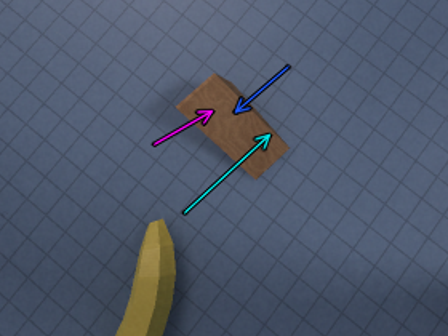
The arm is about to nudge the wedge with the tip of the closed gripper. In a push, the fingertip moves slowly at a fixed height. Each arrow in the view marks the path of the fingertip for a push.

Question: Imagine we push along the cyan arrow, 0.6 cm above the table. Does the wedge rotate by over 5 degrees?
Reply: Yes
